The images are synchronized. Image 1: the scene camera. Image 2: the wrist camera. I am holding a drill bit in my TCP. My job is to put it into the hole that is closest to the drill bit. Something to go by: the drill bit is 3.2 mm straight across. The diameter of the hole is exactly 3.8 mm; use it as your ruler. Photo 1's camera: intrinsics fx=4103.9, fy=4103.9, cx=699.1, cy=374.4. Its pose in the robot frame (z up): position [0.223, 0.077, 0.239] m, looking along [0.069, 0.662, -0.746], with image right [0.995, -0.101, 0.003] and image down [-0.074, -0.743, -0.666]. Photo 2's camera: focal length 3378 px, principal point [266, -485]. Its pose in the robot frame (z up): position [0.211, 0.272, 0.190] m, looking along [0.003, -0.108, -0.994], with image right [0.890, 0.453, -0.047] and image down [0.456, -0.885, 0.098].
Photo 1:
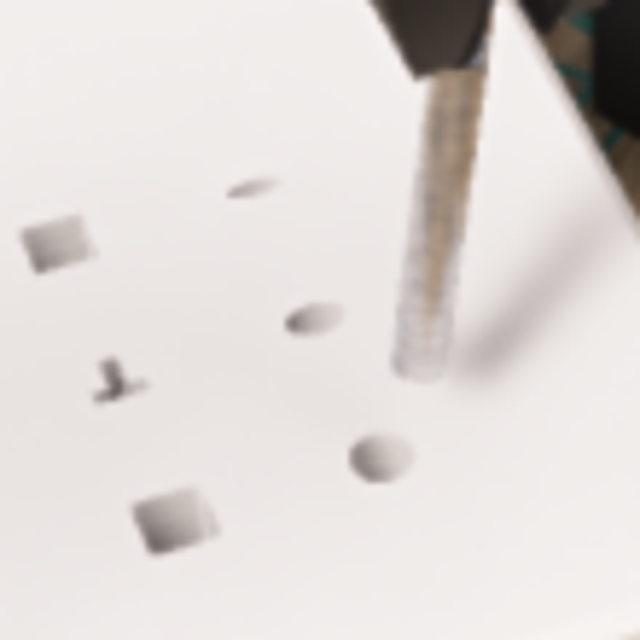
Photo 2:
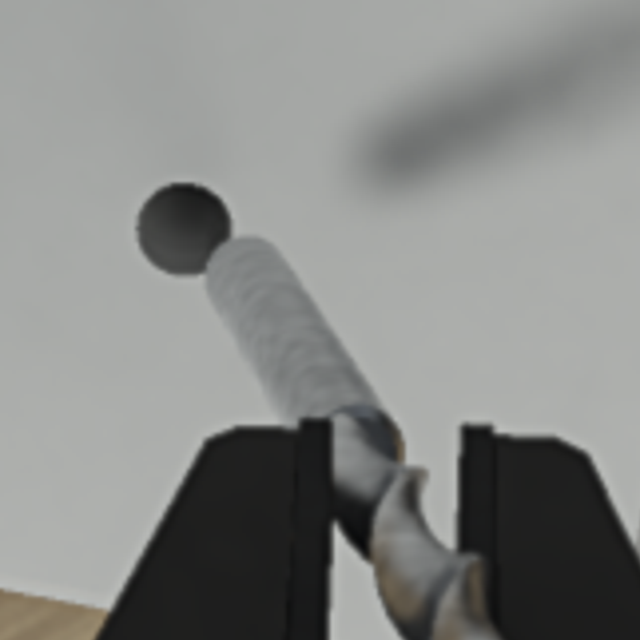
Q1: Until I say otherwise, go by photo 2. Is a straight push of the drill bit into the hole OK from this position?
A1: Not yet. Swing the drill bit's rear end 11.3° left and 5.9° to the far side, pivoting on its leading end. Shift the drill bit 0.26 cm left and 0.06 cm to the far side. Then slide it straight in.
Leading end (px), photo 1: [417, 370]
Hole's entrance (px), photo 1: [381, 457]
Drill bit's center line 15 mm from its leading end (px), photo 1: [446, 156]
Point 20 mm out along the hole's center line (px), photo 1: [361, 214]
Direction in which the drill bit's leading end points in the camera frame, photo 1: [-0.15, 0.77, 0.62]
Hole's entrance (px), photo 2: [184, 229]
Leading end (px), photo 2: [245, 276]
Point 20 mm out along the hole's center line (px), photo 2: [142, 412]
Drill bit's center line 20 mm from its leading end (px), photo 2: [344, 437]
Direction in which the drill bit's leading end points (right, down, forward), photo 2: [-0.17, -0.04, 0.99]
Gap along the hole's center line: 0.58 cm
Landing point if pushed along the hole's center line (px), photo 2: [253, 228]
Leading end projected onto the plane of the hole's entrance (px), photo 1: [422, 437]
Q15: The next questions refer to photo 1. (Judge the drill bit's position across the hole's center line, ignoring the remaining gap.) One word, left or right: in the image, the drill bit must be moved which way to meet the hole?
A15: left
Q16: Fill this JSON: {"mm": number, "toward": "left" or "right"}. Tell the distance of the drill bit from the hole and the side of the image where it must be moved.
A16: {"mm": 2.4, "toward": "left"}
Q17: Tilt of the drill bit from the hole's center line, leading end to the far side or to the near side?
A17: Near side
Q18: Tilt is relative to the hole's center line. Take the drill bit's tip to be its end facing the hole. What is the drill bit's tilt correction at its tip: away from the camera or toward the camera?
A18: The tip needs 8.7° away from the camera.
